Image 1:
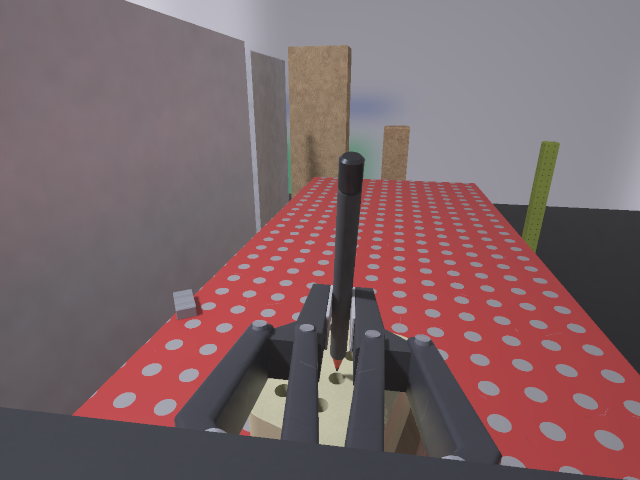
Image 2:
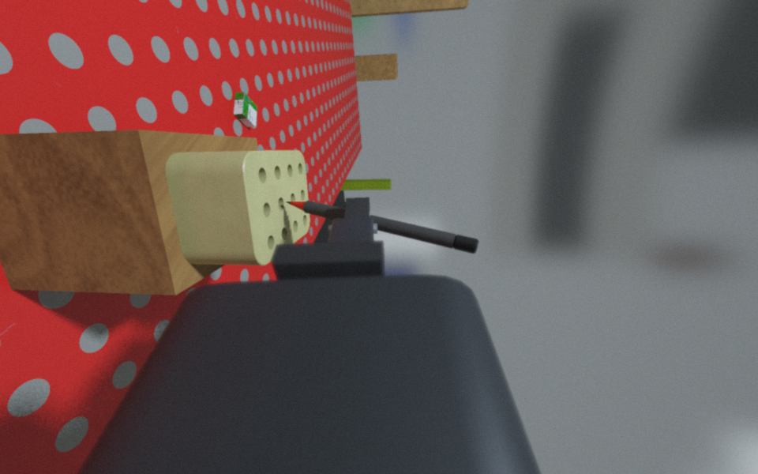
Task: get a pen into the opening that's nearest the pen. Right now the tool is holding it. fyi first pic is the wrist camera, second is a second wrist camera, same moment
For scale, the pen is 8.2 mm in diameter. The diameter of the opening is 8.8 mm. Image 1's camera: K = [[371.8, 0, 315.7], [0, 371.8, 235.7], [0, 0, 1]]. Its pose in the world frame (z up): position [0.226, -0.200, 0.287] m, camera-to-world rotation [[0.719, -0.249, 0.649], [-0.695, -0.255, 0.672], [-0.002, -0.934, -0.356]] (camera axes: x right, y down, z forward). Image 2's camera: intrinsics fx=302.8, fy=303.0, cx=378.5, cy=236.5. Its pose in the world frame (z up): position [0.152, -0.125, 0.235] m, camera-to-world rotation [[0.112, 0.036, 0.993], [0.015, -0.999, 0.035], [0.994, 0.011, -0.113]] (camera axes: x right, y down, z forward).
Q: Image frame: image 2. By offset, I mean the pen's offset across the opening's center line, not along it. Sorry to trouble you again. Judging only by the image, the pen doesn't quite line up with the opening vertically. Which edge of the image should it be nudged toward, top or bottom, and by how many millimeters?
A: Bottom, 1.4 mm
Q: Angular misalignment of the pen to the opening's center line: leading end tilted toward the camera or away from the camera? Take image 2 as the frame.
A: Away
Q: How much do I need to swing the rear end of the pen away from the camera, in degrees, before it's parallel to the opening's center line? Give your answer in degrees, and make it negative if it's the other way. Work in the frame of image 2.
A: +14
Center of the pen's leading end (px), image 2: (286, 201)
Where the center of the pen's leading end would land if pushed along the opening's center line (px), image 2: (282, 201)
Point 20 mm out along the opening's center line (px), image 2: (310, 204)
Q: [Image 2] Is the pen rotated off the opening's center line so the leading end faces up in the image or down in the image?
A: Up
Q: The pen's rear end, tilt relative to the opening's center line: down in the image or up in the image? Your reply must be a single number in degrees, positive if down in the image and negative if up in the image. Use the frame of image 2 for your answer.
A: +11
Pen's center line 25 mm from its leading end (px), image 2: (318, 209)
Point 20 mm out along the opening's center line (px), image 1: (337, 346)
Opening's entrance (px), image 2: (281, 204)
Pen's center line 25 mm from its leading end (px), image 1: (338, 342)
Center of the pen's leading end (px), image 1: (336, 370)
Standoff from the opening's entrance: 2.8 mm
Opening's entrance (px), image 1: (337, 378)
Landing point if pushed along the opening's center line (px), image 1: (336, 375)
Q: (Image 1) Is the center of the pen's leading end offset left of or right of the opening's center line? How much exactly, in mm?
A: 0.2 mm left
